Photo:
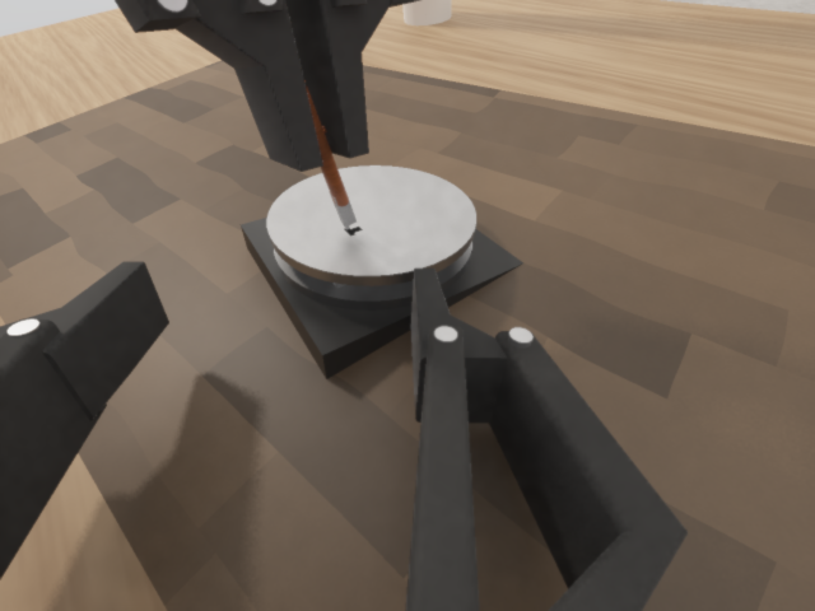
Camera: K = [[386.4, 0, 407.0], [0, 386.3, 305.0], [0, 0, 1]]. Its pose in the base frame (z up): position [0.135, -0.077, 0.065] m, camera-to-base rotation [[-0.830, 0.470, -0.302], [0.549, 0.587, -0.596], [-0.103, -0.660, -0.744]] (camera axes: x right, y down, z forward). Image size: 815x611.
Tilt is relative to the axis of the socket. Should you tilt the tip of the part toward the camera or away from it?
toward
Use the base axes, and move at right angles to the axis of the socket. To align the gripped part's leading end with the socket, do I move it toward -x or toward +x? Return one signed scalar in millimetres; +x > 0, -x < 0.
-1
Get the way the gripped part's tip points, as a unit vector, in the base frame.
[-0.12, -0.09, -0.99]
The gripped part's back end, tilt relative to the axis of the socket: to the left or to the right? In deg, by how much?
left, 11 degrees
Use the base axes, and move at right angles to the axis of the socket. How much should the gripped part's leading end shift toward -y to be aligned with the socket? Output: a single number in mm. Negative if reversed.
0
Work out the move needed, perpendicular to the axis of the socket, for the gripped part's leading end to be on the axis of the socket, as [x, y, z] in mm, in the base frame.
[-1.3, -0.5, -0.2]
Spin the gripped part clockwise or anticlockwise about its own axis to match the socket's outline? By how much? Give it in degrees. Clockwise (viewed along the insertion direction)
Unclear from this view: probably between 26 degrees clockwise and 15 degrees anticlockwise. I'd look again from closer, or from another side.
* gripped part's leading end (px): (349, 223)
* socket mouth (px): (354, 230)
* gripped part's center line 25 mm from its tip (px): (322, 151)
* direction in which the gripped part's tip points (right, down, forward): [0.15, 0.55, 0.82]
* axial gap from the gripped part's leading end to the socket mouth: 3 mm
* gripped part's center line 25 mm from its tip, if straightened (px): (341, 139)
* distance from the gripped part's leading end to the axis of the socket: 1 mm
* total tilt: 16 degrees
